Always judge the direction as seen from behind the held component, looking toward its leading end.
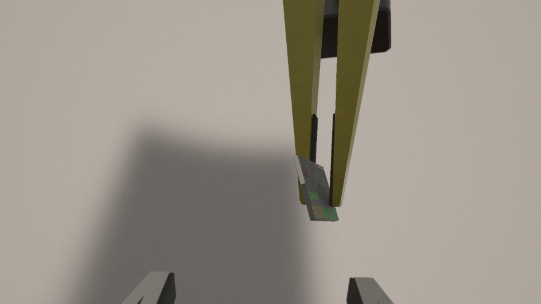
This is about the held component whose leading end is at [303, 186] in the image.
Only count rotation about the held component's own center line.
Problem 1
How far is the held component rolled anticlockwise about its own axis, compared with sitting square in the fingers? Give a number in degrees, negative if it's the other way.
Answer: -19

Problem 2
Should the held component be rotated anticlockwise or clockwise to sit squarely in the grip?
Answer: Anticlockwise
